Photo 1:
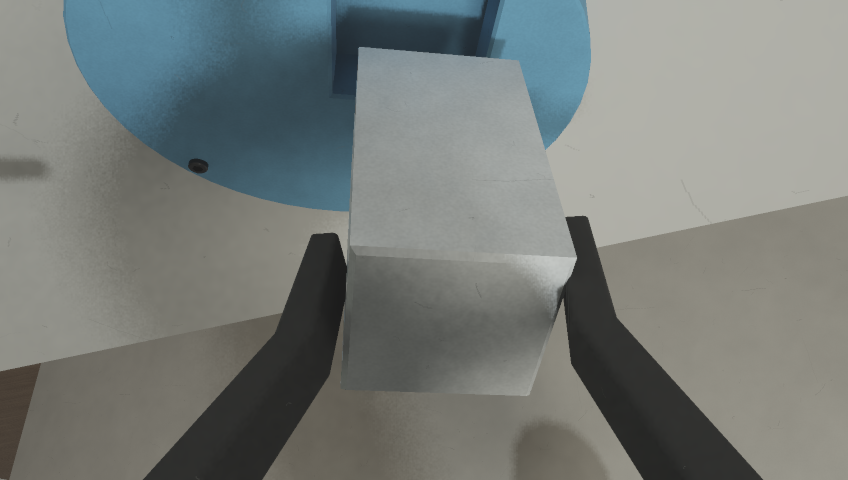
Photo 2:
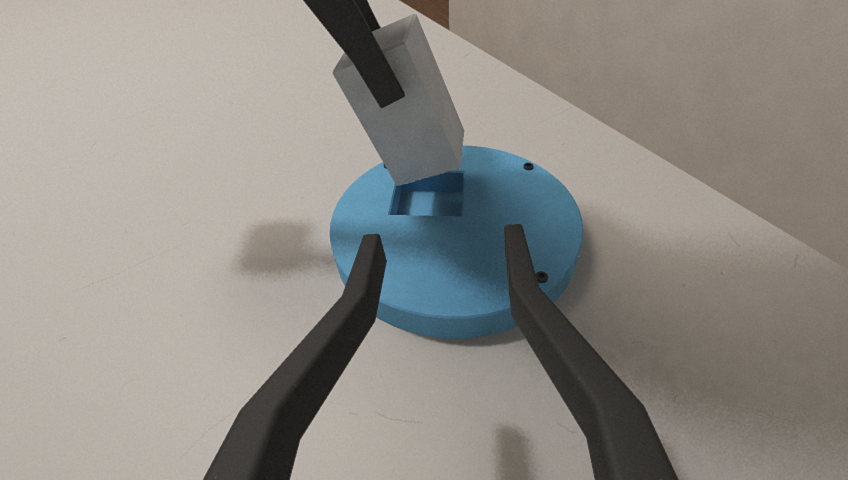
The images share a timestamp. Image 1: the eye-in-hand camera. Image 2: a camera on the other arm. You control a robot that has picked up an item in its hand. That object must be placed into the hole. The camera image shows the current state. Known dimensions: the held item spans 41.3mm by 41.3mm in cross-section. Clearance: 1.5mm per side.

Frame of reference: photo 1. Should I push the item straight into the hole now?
No. Tilt the item's tail end 3.1° left and 20.4° away from the camera, pivoting on its tip. Shift the item 6.2 mm left and 3.4 mm towards the camera. Then slide it straight in.

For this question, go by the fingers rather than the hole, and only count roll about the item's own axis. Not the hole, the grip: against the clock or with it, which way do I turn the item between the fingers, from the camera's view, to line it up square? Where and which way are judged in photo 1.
against

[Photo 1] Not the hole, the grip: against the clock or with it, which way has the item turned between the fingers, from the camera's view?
with

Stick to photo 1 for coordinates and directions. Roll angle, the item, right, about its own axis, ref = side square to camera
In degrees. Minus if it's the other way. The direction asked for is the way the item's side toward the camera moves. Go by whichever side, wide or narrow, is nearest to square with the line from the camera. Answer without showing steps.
+11.6

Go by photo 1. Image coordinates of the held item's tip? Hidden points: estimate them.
(429, 120)

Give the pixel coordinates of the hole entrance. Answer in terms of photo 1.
(409, 52)

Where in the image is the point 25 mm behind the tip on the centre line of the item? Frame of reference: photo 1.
(434, 174)

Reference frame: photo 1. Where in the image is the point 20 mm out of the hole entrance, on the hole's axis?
(407, 108)

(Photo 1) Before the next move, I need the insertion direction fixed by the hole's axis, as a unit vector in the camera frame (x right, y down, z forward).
[0.02, -0.88, 0.47]

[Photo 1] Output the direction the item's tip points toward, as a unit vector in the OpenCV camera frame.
[-0.05, -0.66, 0.75]

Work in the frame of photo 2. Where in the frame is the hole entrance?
(428, 191)

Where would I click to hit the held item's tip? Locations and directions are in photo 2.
(432, 158)

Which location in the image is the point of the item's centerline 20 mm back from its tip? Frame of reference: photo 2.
(419, 132)

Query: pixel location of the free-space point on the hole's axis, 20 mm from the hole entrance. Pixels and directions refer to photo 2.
(426, 166)

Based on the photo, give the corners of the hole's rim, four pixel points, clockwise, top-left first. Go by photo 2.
(399, 170), (463, 171), (461, 215), (389, 213)

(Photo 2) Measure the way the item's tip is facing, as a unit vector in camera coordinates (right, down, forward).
[0.39, 0.69, 0.61]

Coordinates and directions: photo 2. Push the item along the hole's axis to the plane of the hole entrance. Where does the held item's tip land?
(433, 185)

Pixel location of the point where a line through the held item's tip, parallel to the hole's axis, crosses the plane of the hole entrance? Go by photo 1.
(430, 61)
